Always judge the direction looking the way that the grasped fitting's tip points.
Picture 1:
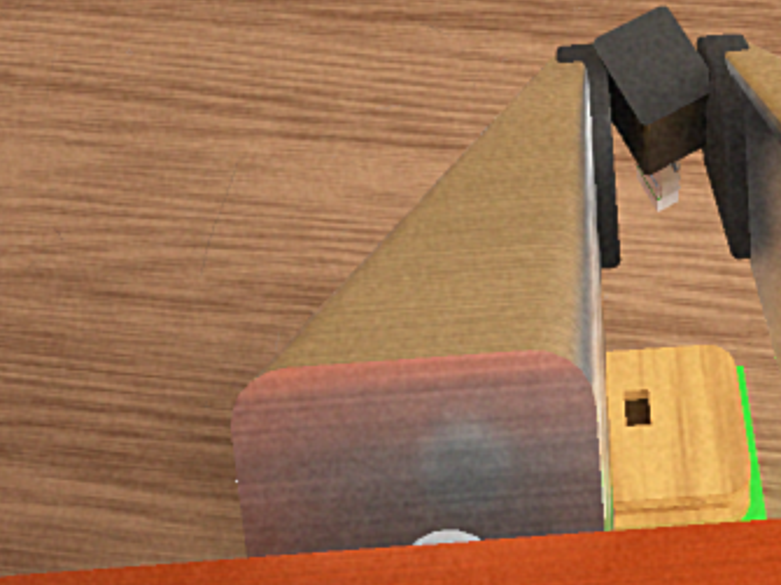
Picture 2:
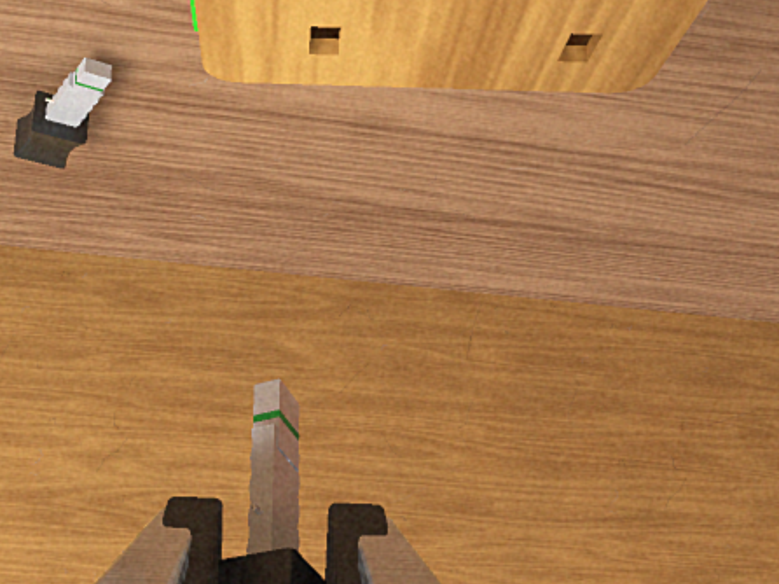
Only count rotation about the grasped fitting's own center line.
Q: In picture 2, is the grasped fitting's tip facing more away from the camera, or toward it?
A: Away
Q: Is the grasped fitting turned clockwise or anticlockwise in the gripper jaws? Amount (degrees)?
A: 25° anticlockwise
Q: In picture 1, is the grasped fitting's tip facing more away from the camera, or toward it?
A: Away
